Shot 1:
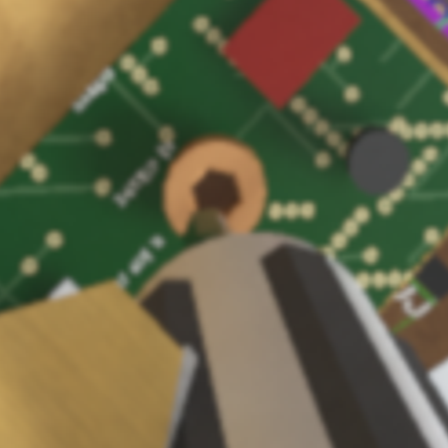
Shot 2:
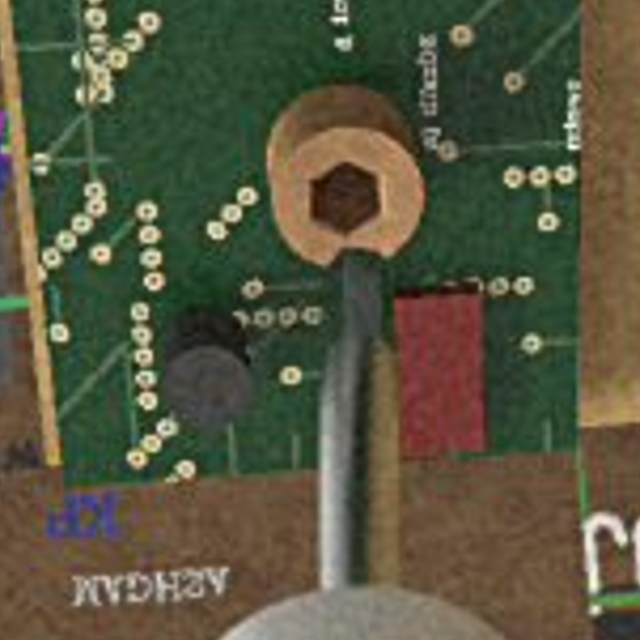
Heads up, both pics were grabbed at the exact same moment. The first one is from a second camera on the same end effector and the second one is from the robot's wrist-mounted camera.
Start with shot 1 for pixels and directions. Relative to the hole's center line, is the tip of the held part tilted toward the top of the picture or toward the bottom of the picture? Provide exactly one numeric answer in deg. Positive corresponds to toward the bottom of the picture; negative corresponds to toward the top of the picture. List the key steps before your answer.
Tip at [206, 231]
50 mm back along its center line: [258, 419]
If it were straight, that would be at [204, 377]
The difference has a component of 44.4 px toward the bottom of the picture
At about 20.25 px/mm, that's 44.4 / 20.25 = 2.2 mm
Its tail end leans asin(2.2 / 50) = 3° that way, so its tip points toward the top of the picture
So: -3

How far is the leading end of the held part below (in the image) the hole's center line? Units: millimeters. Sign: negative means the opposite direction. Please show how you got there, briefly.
Tip at [206, 231], hole at [215, 194]
Gap along the axis ≈ 11.7 mm
Pushed straight in, it lands at [206, 209]
Its miss has a component of 15.1 px toward the bottom of the picture
Scale that way ≈ 12.57 px/mm
Offset = 15.1 / 12.57 = 1.2 mm
So: +1.2

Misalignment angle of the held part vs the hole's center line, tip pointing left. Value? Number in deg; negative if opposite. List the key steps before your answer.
Tip at [206, 231]
50 mm back along its center line: [258, 419]
If it were straight, that would be at [204, 377]
The difference has a component of 55.8 px right
At about 18.86 px/mm, that's 55.8 / 18.86 = 3.0 mm
Its tail end leans asin(3.0 / 50) = 3° that way, so its tip points left
So: +3

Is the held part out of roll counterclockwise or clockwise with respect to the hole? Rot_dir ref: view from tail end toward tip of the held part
counterclockwise

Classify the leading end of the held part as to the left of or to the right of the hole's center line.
left

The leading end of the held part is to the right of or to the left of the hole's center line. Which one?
left

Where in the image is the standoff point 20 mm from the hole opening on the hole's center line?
[215, 231]

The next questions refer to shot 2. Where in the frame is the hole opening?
[348, 199]

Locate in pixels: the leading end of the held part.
[357, 275]

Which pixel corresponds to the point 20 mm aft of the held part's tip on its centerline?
[359, 473]

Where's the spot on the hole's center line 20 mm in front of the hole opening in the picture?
[377, 374]

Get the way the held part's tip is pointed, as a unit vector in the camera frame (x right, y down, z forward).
[-0.01, -0.65, 0.76]

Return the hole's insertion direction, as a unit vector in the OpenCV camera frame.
[-0.08, -0.64, 0.77]

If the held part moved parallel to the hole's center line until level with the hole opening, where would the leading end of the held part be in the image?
[341, 176]
